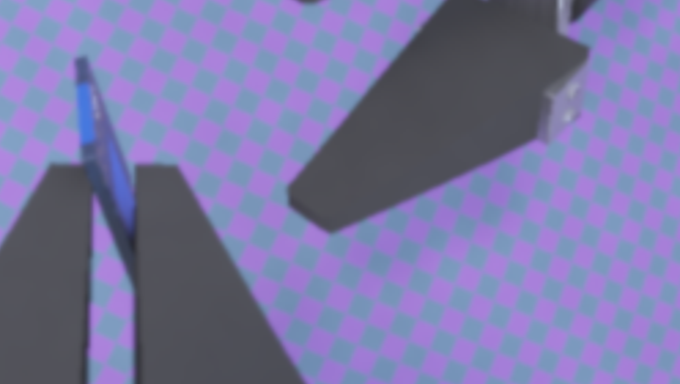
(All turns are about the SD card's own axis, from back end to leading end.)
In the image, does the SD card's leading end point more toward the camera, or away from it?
Away
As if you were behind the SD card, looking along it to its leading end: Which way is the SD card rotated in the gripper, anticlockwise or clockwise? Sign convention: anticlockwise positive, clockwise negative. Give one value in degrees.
18.2
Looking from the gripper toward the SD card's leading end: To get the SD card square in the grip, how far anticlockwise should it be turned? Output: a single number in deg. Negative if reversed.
-18.2
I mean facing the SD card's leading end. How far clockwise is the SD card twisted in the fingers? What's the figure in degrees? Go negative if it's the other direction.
18.2
